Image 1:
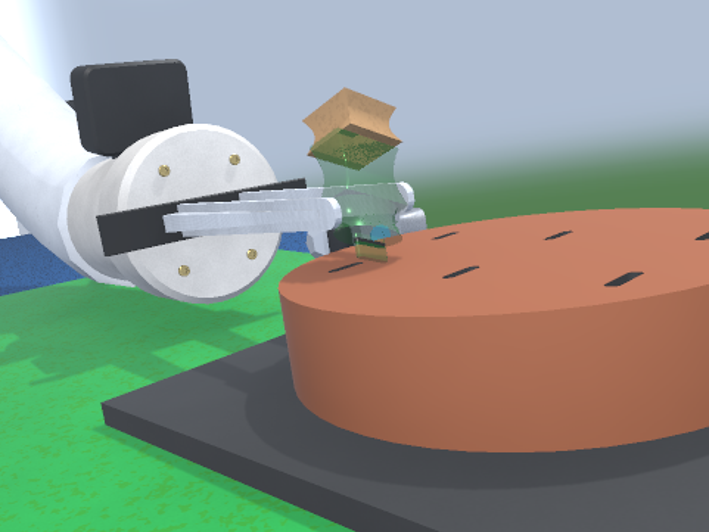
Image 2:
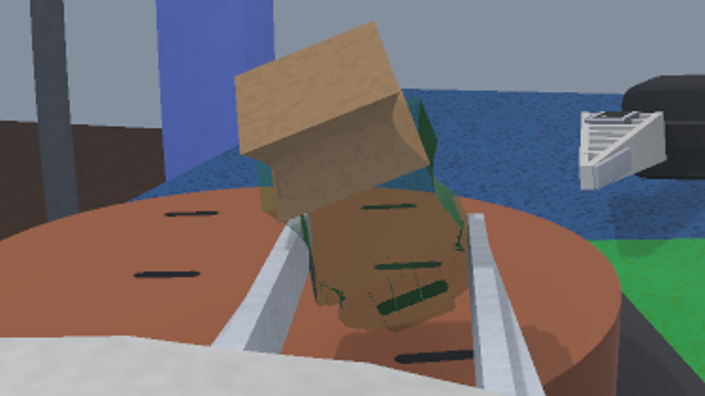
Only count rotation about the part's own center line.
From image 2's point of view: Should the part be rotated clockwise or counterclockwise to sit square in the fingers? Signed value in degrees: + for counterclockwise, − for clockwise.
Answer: -13

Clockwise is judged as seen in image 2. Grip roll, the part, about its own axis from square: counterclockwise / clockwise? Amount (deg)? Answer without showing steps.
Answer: 13° counterclockwise

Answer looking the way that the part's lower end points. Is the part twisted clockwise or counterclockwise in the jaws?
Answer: Counterclockwise
